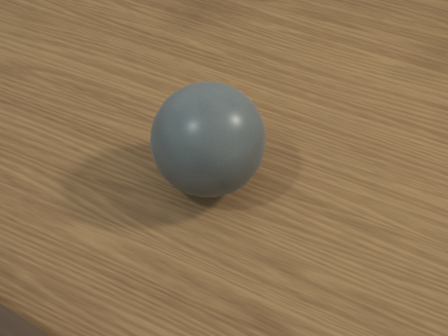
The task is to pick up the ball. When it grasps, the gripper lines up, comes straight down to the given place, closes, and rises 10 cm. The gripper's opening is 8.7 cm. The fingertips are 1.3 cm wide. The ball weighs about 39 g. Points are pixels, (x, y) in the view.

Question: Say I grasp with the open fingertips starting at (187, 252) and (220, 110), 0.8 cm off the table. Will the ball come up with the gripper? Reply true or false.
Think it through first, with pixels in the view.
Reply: Way in: clear.
The fingers overlap it by 4.2 cm from their tips.
Width at the pads: 4.9 cm
Once gripped, the pads press on it head-on.
Weight: about 39 g
Center of mass: (208, 139), 0.1 cm horizontally from the middle of where it's gripped
The pads can hold that.
Answer: true
